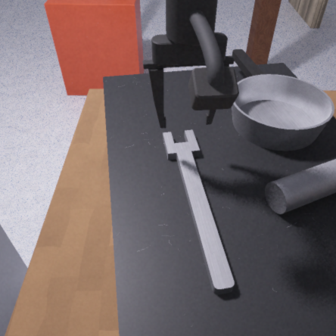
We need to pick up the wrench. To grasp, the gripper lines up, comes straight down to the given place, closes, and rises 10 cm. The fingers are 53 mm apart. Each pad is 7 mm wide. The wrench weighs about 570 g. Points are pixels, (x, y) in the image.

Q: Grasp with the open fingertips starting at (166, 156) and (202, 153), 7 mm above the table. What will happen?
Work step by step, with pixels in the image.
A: Way in: clear.
The fingers overlap it by 5 mm from their tips.
Width at the pads: 45 mm
Once gripped, the pads press on it head-on.
Weight: about 570 g
Center of mass: (194, 188), 66 mm horizontally from the middle of where it's gripped
That's more twist than the pads can resist.
Answer: It swings in the fingers, since they grip too far from its center of mass.
